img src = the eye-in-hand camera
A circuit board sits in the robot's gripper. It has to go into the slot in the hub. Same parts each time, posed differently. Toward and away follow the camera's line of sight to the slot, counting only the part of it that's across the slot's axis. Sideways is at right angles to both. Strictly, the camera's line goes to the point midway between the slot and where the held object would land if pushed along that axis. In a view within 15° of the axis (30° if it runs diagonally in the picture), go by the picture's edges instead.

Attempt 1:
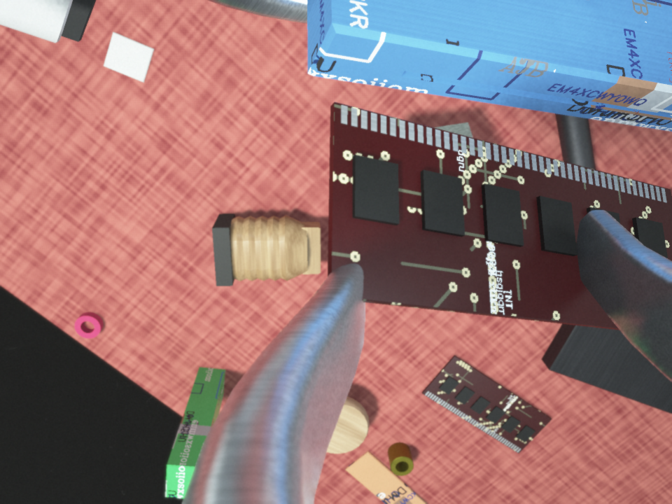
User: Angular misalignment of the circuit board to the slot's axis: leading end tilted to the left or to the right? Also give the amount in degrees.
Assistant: 1 deg right

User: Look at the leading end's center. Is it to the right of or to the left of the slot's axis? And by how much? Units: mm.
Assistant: 14.1 mm left

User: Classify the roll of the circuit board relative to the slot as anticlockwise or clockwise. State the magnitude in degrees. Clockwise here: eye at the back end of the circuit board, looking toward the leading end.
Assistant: 8 deg clockwise

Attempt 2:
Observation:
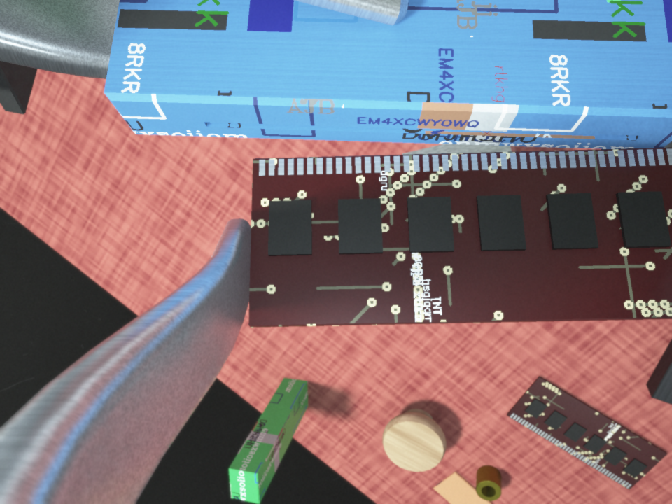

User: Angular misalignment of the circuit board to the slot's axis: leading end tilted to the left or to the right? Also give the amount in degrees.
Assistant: 3 deg left

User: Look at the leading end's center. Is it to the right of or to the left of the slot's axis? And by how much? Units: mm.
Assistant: 9.3 mm right

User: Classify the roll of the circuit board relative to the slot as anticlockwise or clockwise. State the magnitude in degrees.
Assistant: 1 deg anticlockwise

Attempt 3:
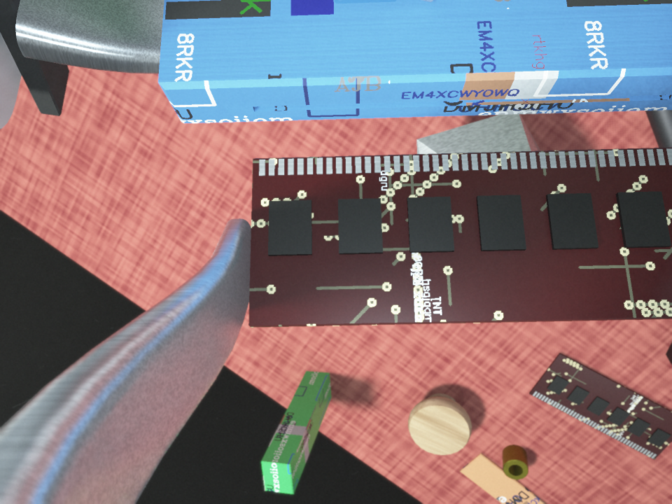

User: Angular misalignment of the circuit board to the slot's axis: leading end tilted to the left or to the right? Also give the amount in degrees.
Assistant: 0 deg

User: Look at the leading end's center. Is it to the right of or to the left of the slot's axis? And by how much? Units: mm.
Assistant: 0.0 mm

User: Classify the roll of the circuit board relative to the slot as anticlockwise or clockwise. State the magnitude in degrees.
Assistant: 0 deg

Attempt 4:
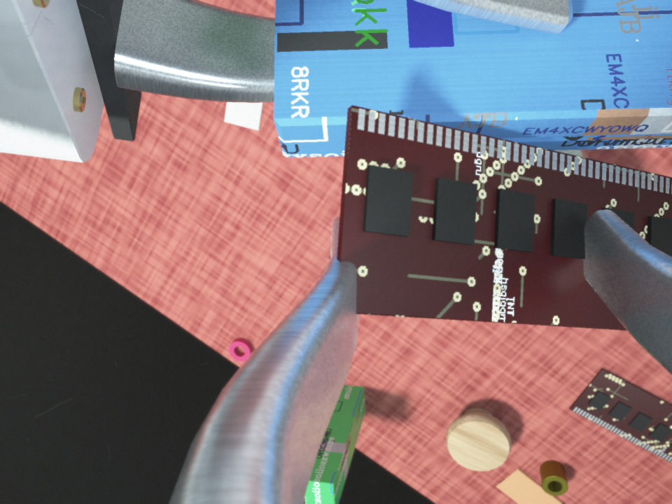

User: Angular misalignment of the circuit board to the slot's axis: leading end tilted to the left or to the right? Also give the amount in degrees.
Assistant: 9 deg right

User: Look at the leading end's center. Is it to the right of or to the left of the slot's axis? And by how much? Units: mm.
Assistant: 7.1 mm left

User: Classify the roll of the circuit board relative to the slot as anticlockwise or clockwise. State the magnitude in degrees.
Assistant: 27 deg clockwise

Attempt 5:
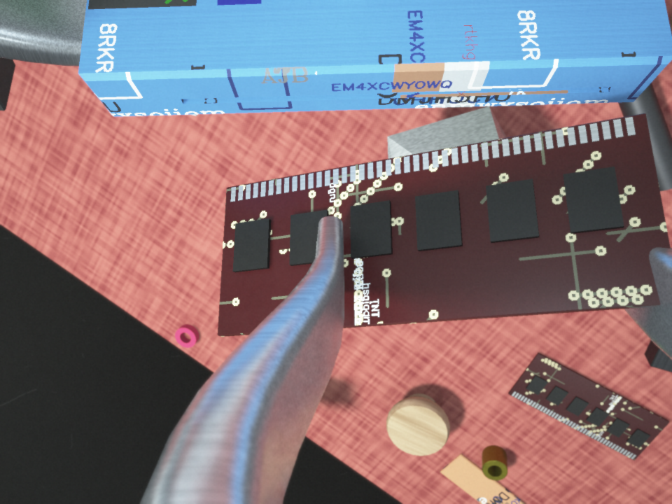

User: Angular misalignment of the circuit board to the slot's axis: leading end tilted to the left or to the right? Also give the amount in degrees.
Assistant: 1 deg right

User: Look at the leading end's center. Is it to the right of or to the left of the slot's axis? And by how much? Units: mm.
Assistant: 2.4 mm right

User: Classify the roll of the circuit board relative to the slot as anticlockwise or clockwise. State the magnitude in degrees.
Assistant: 21 deg anticlockwise
